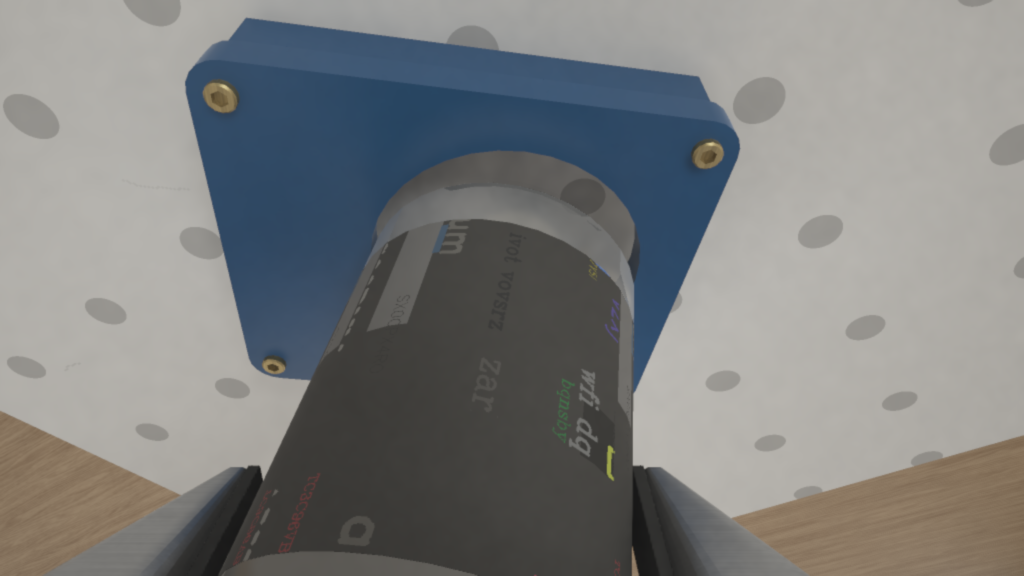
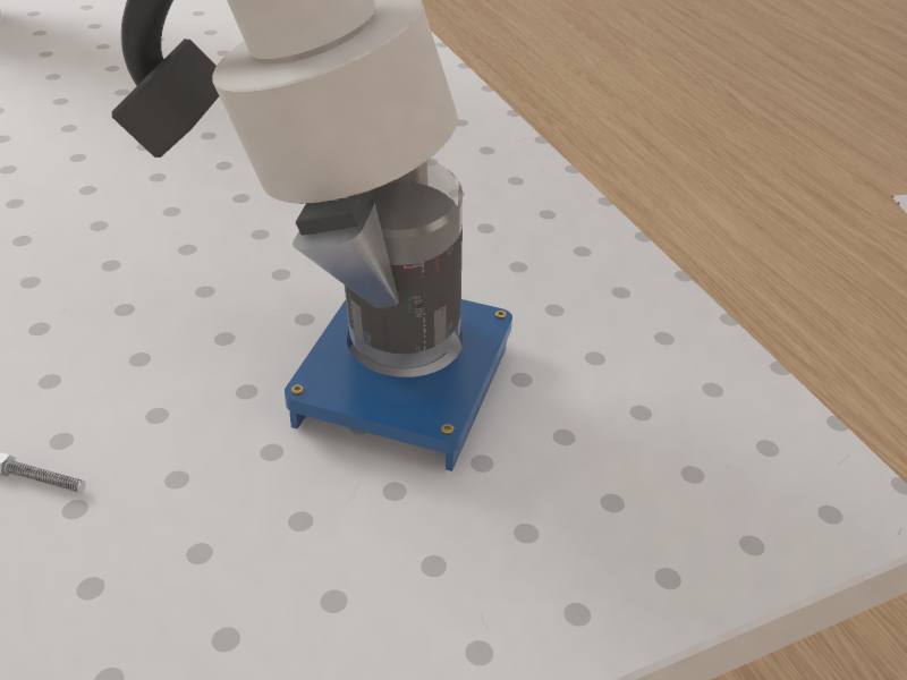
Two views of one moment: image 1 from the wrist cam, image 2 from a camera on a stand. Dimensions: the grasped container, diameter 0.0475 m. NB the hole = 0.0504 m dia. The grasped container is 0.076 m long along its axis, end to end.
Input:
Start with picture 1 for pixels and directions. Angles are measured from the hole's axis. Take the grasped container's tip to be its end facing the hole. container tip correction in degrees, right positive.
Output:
-8

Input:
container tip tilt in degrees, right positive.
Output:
8

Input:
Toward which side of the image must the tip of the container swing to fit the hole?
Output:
Left
